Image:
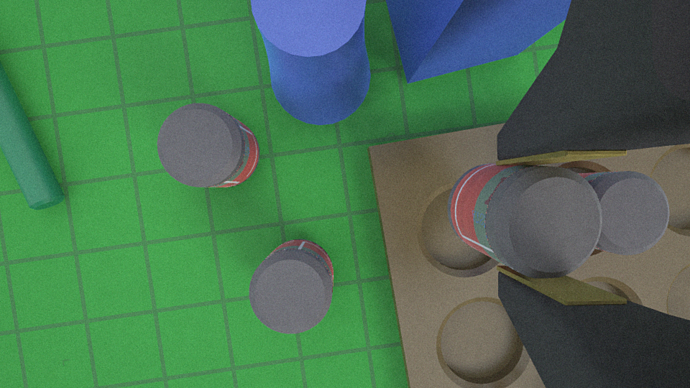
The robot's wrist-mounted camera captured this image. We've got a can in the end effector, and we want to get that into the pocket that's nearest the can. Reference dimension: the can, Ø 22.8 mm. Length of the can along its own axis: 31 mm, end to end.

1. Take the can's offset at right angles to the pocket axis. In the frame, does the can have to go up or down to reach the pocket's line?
It has to go down in the frame.

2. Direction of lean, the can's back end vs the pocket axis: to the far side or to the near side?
far side

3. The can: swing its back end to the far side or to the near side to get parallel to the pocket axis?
near side

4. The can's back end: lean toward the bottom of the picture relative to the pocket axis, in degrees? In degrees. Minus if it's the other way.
3.1

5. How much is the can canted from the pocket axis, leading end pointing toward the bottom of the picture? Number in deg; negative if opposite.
-3.1

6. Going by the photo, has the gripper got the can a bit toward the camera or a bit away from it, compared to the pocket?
A bit toward the camera, 3.2 mm.

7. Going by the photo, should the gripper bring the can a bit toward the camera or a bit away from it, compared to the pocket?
A bit away from the camera, 3.2 mm.

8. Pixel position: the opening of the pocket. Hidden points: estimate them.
(464, 229)

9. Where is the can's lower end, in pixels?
(486, 206)

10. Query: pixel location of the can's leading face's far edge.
(518, 213)

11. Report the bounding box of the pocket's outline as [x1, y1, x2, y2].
[422, 187, 506, 271]

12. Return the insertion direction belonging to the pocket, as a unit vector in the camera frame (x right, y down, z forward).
[-0.02, -0.02, 1.00]

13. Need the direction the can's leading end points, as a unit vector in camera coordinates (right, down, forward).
[-0.11, -0.09, 0.99]

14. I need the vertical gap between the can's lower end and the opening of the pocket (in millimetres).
23.0 mm

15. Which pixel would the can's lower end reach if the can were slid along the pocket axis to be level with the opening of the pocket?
(460, 202)

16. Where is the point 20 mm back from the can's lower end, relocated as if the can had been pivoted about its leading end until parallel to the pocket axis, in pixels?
(518, 210)

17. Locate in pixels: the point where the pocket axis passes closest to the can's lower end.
(490, 237)
